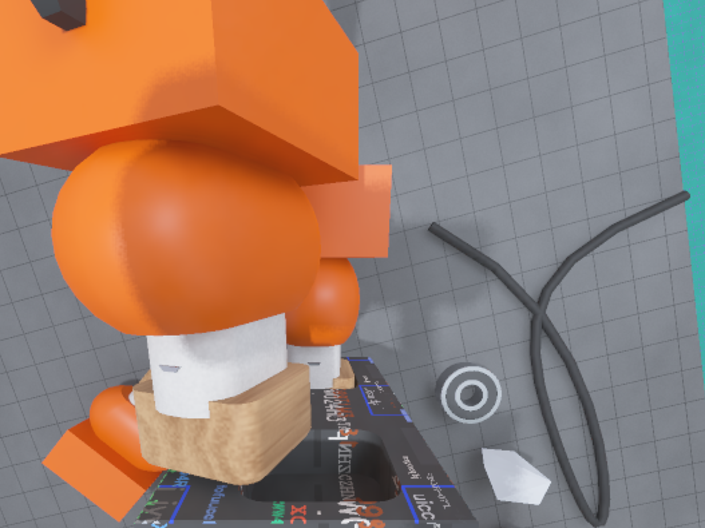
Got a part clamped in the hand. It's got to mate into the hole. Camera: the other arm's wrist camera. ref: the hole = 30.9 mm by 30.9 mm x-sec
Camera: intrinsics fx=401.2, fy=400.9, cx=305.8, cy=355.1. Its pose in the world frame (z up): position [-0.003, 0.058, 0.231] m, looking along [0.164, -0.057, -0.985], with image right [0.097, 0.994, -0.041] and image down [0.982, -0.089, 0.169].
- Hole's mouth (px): (318, 459)
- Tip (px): (232, 444)
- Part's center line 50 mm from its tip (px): (212, 196)
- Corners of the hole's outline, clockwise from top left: (255, 429), (377, 429), (408, 501), (233, 501)
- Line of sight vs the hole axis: 62°
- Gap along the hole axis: 3.1 mm
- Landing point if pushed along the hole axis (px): (232, 457)
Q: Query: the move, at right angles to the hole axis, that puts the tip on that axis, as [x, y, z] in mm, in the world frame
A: [1.9, 18.4, 0.2]
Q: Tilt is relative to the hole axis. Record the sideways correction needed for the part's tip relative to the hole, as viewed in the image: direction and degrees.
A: Left, 2°
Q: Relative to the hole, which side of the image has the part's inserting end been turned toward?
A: Right
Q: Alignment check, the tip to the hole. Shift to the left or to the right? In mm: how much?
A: Right, 18.3 mm
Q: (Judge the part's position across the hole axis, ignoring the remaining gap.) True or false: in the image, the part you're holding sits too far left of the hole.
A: True
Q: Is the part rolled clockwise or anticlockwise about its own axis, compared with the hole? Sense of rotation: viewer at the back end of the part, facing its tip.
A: Clockwise
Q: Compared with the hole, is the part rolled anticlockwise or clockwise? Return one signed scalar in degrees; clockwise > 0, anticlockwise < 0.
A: +24
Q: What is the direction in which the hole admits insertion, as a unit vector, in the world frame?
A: [0.99, -0.10, -0.07]
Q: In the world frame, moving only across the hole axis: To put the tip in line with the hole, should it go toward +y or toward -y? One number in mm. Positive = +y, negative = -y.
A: +18.4
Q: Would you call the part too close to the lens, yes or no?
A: No
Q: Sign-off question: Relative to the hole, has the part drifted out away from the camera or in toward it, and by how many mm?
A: Out away from the camera, 2.6 mm
